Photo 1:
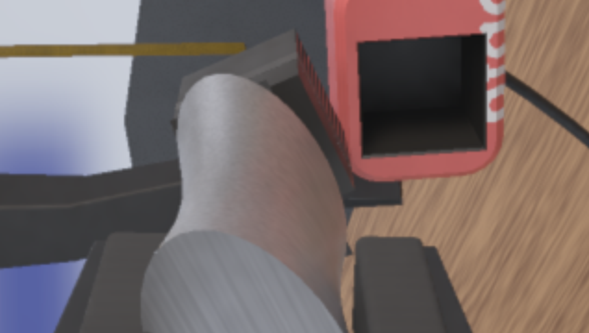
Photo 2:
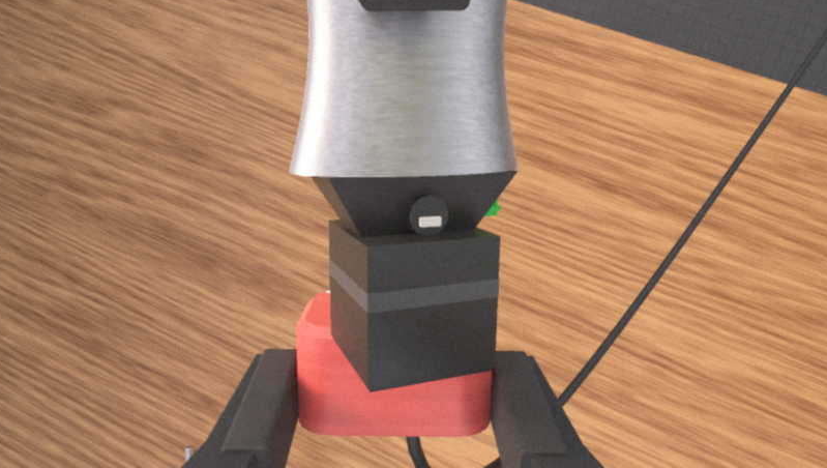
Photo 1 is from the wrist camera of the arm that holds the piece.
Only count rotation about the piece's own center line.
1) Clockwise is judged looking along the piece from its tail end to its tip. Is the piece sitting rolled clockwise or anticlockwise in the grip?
anticlockwise
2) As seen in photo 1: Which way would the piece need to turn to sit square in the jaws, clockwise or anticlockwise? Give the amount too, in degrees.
26° clockwise
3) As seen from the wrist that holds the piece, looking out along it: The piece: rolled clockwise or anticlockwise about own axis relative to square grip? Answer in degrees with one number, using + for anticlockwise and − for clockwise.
26
